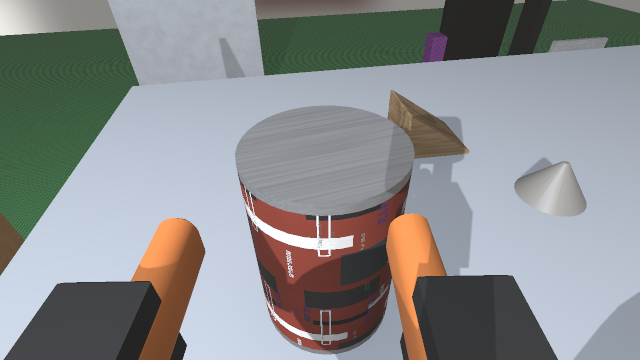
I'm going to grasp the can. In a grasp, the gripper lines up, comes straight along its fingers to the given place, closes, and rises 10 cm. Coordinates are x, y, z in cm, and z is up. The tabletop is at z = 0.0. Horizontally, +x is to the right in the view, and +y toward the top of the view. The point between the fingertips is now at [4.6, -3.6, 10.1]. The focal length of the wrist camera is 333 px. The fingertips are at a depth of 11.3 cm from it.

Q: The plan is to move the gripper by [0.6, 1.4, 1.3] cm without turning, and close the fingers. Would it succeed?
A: No.

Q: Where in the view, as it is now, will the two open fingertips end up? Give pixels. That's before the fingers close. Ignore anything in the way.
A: [222, 181] and [401, 177]

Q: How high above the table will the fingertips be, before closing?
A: 11.4 cm
